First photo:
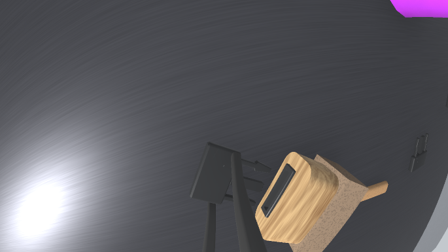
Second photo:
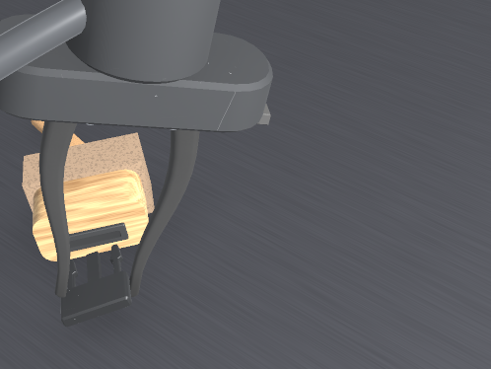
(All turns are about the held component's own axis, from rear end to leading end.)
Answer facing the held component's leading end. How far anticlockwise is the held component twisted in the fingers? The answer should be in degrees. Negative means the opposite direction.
-27.4
